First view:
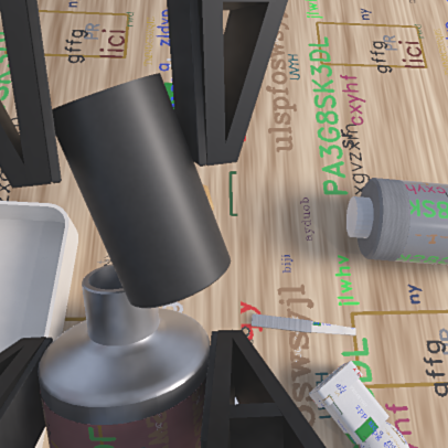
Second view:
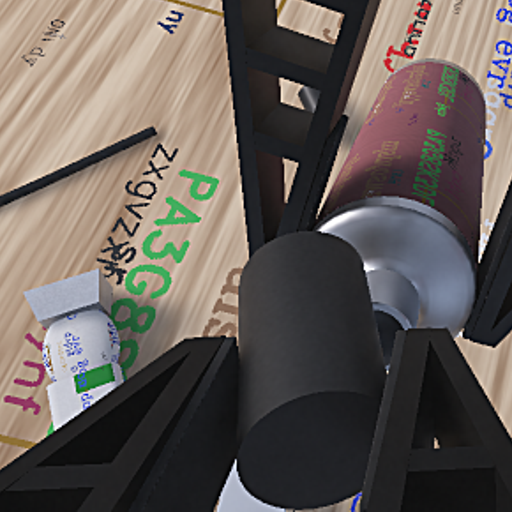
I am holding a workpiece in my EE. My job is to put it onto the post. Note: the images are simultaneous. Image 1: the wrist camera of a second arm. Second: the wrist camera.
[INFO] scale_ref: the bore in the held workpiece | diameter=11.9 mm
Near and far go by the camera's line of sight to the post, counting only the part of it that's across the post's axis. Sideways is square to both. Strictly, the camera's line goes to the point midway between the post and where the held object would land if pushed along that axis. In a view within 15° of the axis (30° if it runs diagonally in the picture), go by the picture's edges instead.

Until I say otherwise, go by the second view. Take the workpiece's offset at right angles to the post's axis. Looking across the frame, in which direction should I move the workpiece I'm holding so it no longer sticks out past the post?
To the right.
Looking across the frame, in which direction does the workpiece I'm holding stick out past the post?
To the left.
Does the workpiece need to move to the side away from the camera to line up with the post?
Yes
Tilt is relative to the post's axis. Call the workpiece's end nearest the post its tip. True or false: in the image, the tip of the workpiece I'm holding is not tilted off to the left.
False
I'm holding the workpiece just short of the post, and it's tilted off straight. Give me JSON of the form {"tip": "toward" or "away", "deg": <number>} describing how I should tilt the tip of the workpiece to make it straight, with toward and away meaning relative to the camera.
{"tip": "away", "deg": 2.1}
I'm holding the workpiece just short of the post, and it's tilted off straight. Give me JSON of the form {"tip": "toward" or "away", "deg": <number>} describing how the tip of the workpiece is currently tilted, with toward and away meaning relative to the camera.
{"tip": "toward", "deg": 2.1}
